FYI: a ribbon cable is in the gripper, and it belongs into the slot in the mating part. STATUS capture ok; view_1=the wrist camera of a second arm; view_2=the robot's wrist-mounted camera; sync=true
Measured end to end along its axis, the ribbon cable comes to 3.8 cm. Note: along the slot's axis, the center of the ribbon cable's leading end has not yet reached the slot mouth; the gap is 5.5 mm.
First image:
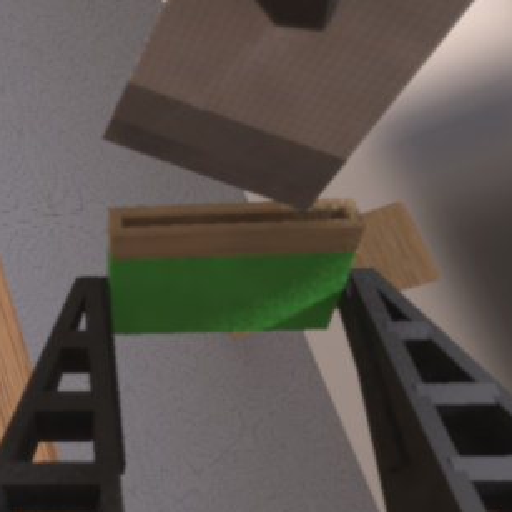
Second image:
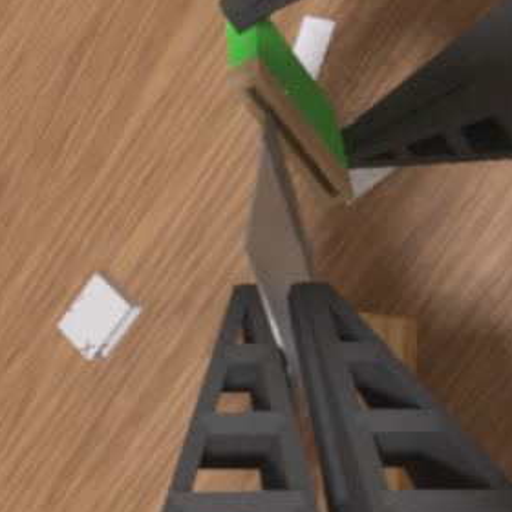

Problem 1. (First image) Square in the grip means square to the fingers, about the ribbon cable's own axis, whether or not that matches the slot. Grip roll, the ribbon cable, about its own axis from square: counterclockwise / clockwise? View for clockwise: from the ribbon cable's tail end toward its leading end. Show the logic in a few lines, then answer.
Across its leading end, its midline runs from (104,138) to (303,209)
Square in the fingers, that would run from (113,120) to (300,230)
So it's rolled about 18° counterclockwise
Answer: counterclockwise
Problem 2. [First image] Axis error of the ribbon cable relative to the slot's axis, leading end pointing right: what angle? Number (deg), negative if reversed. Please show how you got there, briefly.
Leading end at (203,173)
20 mm back along its center line: (275,57)
If it were straight, that would be at (220,52)
The difference has a component of 56.0 px right
At about 8.99 px/mm, that's 56.0 / 8.99 = 6.2 mm
Its tail end leans asin(6.2 / 20) = 18° that way, so its leading end points left
Answer: -18
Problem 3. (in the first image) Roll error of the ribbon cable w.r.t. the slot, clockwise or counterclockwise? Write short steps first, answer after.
Across its leading end, its midline runs from (104,138) to (303,209)
Matched to the slot, that would run from (104,153) to (298,192)
So it's rolled about 13° clockwise
Answer: clockwise
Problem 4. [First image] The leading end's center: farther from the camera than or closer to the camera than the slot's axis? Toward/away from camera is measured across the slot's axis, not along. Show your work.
The first image: leading end at (203,173), slot at (233,217)
The second image: leading end at (292,189), slot at (295,145)
Let g be the gap along the axis, d the offset away from the first image's camera, and s the offset to the right in the first image
s ≈ -4.7 mm
In the first image it looks 4.9 mm out along the axis: 0.68 g + 0.73 d + 0.02 s = 4.9
In the second image it looks -1.5 mm across the axis (right is positive): -1.0 d - 0.06 s = -1.5
Solving: g = 5.4 mm, d = 1.8 mm
Answer: farther
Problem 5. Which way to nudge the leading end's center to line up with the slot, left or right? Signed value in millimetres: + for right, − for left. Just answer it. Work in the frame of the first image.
+4.7
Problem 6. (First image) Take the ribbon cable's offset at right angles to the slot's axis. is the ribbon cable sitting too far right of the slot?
no
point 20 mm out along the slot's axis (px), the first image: (254,103)
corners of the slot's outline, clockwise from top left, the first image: (121,216), (344,207), (348,217), (123,226)
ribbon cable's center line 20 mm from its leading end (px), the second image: (286,258)
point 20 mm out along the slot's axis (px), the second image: (310,238)
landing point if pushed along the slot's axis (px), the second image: (289,166)
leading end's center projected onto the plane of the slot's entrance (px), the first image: (199,201)
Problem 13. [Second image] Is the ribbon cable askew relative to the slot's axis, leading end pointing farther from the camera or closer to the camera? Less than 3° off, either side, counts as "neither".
farther
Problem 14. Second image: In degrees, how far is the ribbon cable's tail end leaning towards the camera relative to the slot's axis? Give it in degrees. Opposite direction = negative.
+18
